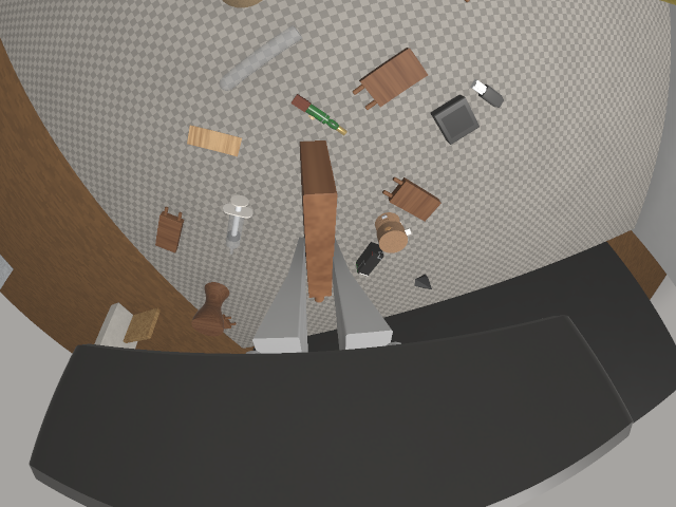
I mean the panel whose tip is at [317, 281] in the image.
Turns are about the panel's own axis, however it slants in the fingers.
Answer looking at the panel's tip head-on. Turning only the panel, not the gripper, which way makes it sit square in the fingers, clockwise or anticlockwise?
Anticlockwise

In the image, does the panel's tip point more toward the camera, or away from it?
Away
